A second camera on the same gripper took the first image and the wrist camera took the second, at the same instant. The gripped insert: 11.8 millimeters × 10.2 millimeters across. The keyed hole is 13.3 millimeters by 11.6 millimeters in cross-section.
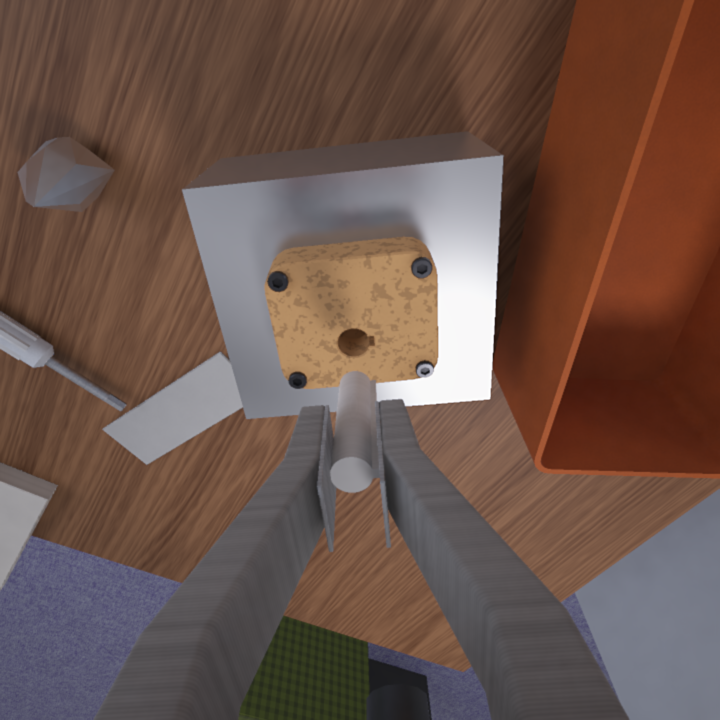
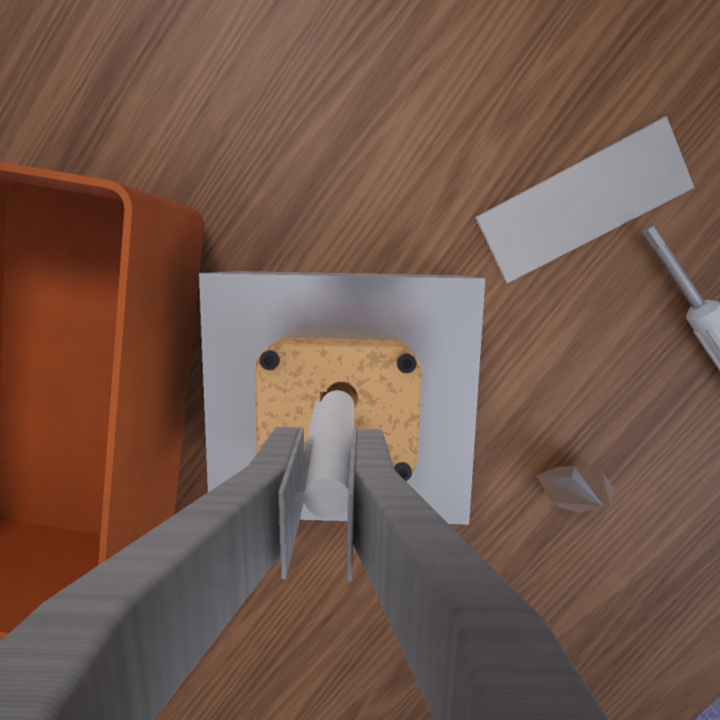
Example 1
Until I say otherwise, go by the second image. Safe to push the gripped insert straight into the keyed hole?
No. Tilt the gripped insert's back end 2° left and 8° toward the camera, pivoting on its leading end. Shift the gripped insert 1 mm right and 3 mm away from the camera. Then push it straight in.
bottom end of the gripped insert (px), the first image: (355, 385)
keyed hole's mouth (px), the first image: (353, 343)
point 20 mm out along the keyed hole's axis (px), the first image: (354, 374)
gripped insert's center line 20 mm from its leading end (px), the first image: (354, 416)
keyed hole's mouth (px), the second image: (341, 398)
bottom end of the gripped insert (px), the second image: (337, 405)
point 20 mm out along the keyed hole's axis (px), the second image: (337, 415)
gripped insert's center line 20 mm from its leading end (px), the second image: (333, 437)
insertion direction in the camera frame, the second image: [0.02, -0.18, 0.98]
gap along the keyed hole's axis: 21 mm
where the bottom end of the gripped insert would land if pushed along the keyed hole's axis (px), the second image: (341, 388)
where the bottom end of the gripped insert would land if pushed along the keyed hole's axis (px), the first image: (355, 351)
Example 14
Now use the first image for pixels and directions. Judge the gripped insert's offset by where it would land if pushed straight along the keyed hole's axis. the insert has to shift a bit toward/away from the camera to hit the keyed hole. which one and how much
toward, 3 mm
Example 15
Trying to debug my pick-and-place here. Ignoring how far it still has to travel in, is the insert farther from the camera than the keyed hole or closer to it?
Farther
